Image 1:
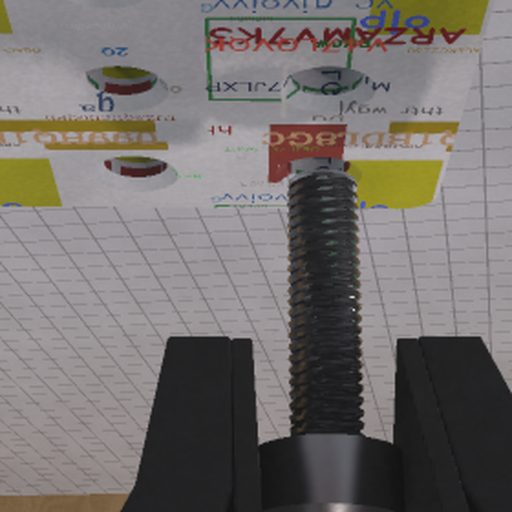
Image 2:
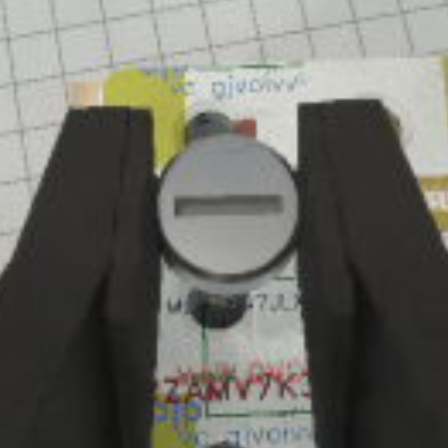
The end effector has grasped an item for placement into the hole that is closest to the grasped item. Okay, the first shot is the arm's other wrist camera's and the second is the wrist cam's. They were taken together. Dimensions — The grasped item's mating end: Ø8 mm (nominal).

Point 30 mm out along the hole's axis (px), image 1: (333, 341)
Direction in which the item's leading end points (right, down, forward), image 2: [0.01, 0.34, 0.94]

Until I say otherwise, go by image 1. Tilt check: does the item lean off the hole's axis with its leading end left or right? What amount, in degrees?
0°
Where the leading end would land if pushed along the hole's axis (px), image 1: (320, 93)
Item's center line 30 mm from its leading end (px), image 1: (327, 449)
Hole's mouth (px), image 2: (217, 299)
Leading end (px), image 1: (322, 182)
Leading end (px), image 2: (224, 277)
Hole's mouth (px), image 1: (327, 89)

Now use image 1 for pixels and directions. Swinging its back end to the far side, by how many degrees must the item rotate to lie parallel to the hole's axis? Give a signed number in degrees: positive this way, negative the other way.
0
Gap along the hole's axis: 11 mm
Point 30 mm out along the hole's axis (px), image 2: (219, 255)
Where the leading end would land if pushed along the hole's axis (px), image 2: (223, 292)
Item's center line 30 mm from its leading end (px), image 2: (227, 224)

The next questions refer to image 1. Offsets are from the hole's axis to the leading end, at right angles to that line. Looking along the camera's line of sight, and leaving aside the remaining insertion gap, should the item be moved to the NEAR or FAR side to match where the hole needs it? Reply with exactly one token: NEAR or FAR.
NEAR

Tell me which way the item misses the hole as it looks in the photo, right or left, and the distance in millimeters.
Left, 1 millimeter

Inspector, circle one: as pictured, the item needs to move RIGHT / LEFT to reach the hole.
Right

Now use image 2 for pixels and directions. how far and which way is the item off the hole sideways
1 mm right

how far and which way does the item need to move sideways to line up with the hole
1 mm left
